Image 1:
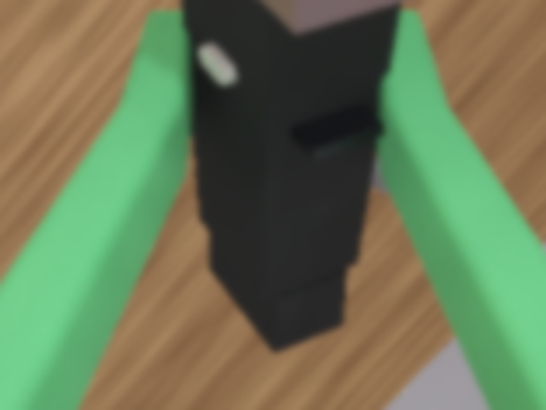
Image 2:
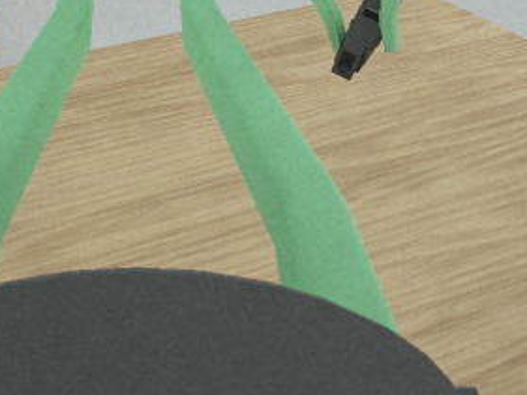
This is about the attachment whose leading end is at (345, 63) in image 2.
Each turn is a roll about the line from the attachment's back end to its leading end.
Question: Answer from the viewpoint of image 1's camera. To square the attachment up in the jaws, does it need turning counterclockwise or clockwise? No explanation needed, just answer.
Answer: clockwise
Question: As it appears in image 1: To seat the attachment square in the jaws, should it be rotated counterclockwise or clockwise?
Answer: clockwise
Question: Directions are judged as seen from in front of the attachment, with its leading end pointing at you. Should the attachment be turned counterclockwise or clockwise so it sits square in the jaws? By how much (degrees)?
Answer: counterclockwise, 30°
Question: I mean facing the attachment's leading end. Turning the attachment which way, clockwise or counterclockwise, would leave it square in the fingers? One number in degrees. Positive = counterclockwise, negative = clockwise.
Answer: 30
